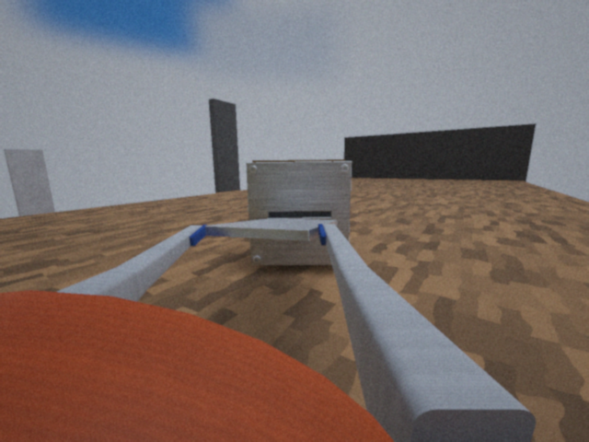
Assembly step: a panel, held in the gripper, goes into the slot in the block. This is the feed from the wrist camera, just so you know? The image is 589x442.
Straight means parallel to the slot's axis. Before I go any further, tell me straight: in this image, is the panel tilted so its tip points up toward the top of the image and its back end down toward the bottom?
No
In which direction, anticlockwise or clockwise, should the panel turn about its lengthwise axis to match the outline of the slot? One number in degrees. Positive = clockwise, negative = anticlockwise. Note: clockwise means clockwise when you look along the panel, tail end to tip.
0
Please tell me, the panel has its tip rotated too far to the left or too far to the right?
Too far to the right.
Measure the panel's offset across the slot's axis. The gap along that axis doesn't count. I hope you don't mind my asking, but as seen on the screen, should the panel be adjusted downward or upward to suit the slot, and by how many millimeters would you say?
Upward, 2 mm
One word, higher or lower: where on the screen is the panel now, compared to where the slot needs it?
lower
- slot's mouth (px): (299, 214)
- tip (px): (302, 222)
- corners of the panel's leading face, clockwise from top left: (271, 218), (337, 220), (337, 227), (271, 224)
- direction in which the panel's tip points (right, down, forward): [0.30, -0.05, 0.95]
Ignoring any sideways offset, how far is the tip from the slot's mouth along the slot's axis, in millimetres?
Can't tell exactly from nearly end-on: about 1 to 23 mm. A side view would help.
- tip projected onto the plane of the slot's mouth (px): (302, 217)
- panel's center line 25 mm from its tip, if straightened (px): (303, 230)
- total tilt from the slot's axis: 19°
